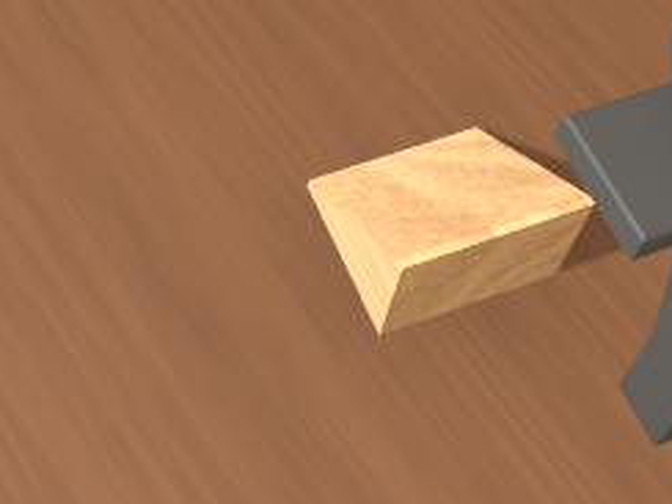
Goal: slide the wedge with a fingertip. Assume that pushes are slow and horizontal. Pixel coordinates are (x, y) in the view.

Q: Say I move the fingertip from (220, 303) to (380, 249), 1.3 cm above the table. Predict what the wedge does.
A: It slides along with almost no turn.
